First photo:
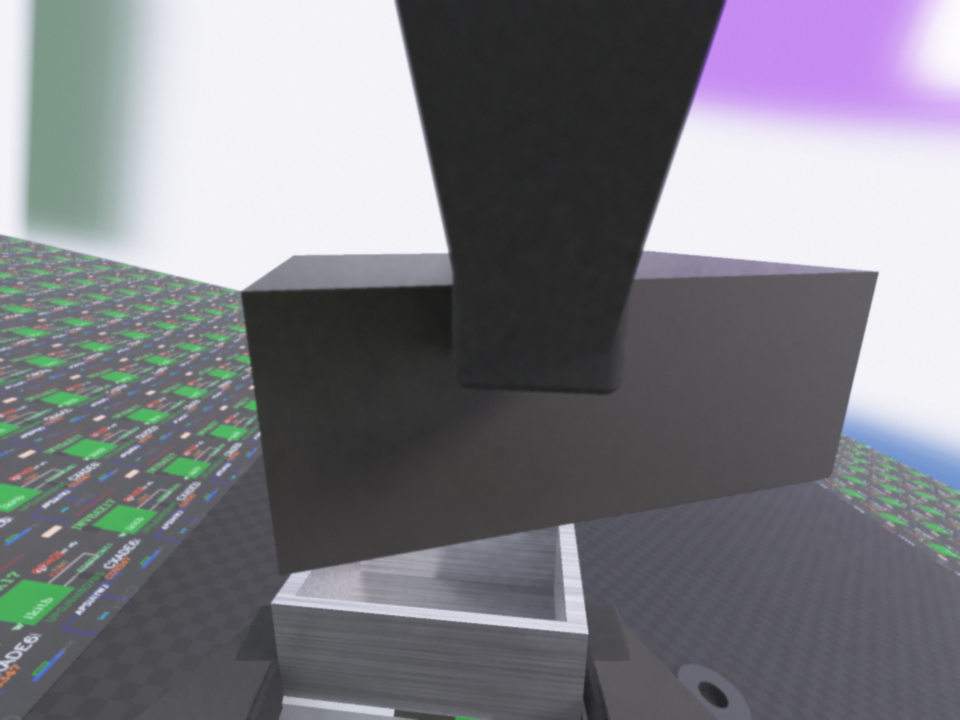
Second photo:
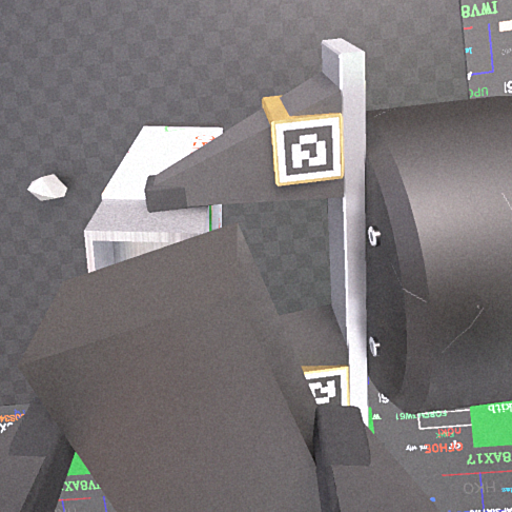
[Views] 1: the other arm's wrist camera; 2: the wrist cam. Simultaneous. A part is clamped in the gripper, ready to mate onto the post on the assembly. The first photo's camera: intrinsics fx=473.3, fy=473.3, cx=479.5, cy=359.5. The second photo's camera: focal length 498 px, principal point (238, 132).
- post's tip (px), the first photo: (443, 551)
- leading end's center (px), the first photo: (527, 436)
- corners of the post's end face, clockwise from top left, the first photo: (346, 496), (571, 512), (588, 633), (270, 603)
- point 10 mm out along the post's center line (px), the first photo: (442, 499)
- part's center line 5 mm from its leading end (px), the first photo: (528, 396)
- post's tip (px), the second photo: (148, 309)
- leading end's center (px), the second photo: (203, 355)
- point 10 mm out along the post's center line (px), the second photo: (140, 337)
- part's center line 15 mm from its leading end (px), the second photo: (196, 424)
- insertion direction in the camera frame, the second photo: [0.02, -0.33, 0.94]
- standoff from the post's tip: 30 mm
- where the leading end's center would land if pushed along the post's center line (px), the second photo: (213, 266)
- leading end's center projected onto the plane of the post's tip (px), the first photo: (519, 641)

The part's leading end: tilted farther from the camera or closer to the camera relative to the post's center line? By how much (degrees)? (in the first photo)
0.9° farther

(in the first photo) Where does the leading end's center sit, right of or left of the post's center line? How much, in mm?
12 mm right

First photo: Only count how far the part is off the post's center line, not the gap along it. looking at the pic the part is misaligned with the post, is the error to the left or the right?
to the right

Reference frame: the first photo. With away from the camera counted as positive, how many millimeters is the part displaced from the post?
-18 mm

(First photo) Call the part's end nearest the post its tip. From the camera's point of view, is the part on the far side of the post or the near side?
The near side

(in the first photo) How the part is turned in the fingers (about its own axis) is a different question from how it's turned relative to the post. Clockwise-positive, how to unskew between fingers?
+22.1°

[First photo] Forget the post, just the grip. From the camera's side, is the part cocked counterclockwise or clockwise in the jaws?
counterclockwise

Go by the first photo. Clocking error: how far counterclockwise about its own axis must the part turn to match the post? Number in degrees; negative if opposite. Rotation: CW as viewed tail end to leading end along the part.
-22.1

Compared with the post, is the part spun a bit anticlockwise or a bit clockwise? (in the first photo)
anticlockwise

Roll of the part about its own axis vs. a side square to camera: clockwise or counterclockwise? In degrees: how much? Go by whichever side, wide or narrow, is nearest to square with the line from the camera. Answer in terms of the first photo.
22.1° counterclockwise

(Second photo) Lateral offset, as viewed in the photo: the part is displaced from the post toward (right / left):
Right

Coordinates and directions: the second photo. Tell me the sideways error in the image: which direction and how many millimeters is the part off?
Right, 14 mm

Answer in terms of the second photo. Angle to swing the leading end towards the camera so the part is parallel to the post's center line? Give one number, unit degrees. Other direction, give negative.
-0.1
